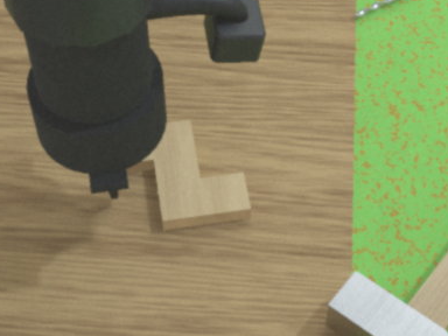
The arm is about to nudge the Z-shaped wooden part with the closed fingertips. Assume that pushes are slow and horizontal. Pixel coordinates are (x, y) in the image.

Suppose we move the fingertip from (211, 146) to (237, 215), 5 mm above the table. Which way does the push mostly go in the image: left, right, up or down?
down

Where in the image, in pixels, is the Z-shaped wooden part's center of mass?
(177, 173)

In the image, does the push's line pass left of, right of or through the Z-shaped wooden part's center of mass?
Right of it

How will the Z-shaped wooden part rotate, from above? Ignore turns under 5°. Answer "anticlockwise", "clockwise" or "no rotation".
clockwise
